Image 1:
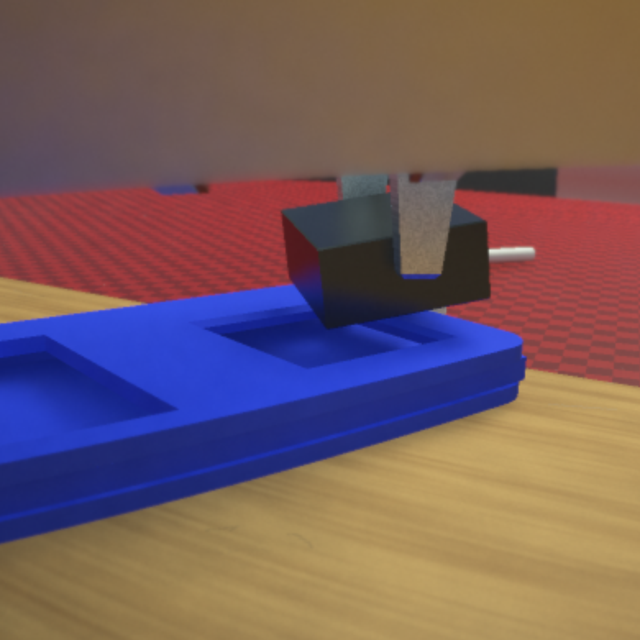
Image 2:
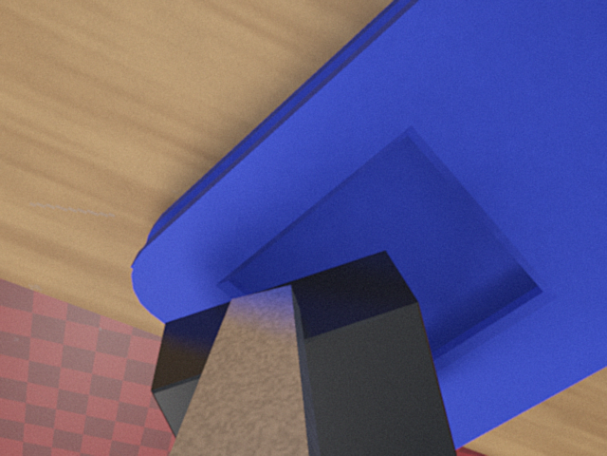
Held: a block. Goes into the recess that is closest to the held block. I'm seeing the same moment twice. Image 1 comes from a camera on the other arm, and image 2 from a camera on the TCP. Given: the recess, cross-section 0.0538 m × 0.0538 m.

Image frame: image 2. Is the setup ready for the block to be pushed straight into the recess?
Not yet. Swing the block's rear end 8° left and 7° farther from the camera, pivoting on its leading end. Twist it 26° counterclockwise, as seen from its rear end. Shift the block 20.7 mm right and 14.9 mm closer to the camera. Then slide it straight in.
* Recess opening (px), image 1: [320, 329]
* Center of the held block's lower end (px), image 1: [384, 288]
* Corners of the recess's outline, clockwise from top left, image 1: [195, 322], [330, 302], [448, 336], [308, 365]
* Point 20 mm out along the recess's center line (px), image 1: [322, 263]
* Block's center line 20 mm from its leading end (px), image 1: [378, 227]
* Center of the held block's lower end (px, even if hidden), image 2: [308, 374]
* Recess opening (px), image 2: [388, 291]
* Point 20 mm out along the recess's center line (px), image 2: [400, 349]
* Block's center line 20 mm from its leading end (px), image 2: [320, 434]
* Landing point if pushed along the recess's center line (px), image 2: [308, 346]
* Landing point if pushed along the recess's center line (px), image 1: [382, 318]
